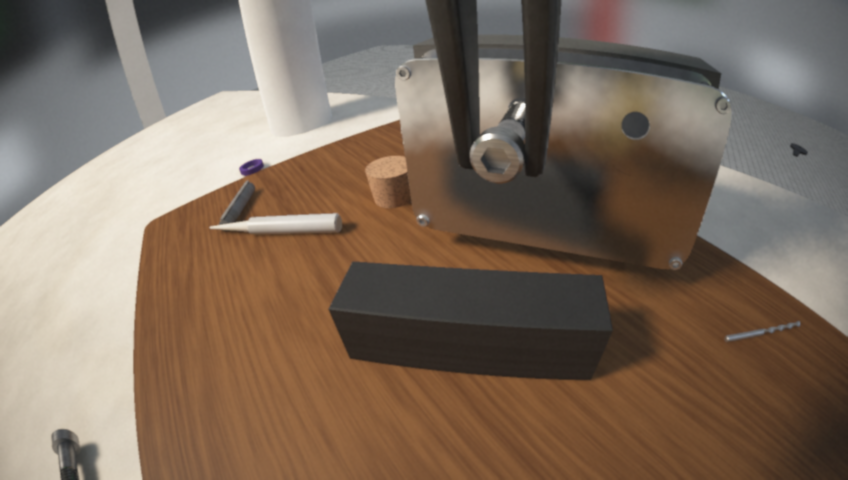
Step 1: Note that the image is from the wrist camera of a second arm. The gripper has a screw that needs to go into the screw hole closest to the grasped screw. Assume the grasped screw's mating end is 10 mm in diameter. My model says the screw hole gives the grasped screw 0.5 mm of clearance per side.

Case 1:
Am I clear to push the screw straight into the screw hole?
Yes. It's lined up and straight, so guide it straight in.
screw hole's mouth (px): (521, 111)
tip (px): (520, 113)
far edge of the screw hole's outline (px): (515, 122)
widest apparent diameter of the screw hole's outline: 29 px
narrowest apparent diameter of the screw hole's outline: 26 px
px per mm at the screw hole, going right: 2.6
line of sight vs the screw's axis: 21 deg
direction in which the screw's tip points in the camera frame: [0.39, -0.60, 0.70]
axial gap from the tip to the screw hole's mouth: 2.4 mm
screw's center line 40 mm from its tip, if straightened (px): (497, 157)
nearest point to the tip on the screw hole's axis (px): (520, 113)
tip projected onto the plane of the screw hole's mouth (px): (521, 111)
